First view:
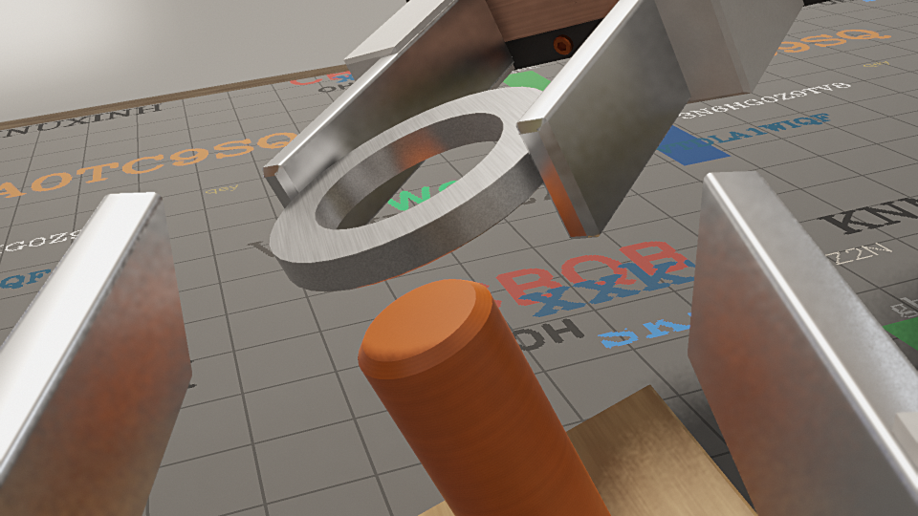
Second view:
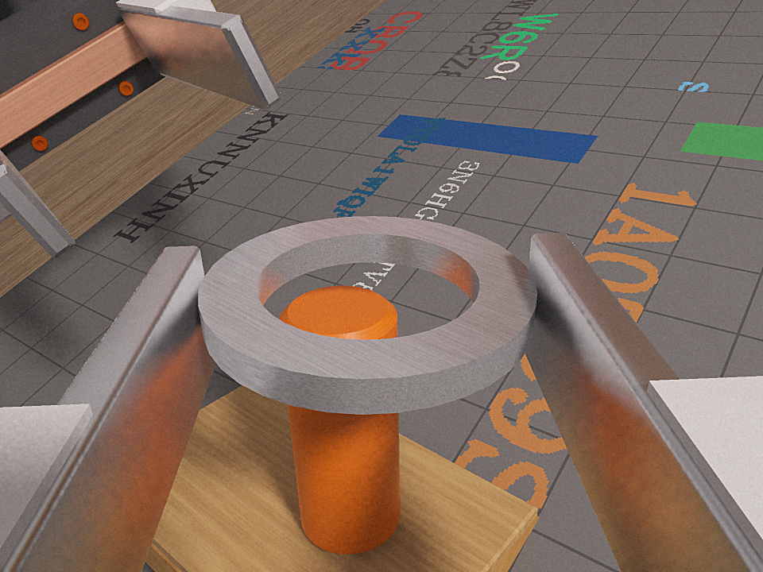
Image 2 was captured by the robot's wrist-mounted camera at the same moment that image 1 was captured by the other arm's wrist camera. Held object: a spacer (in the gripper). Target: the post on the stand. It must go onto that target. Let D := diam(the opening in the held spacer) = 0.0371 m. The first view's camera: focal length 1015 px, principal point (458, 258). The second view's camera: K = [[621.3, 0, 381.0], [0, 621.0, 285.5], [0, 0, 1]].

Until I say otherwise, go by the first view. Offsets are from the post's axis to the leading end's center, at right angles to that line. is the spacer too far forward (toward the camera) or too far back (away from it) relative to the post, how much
too far back, 18.8 mm

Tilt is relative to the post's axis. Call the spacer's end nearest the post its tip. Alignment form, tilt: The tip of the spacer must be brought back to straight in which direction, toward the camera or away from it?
The tip must be brought back 2° away from the camera.

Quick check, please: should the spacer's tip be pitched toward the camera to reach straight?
No

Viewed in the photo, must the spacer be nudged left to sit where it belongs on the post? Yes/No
Yes

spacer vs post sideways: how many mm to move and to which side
11.0 mm, left
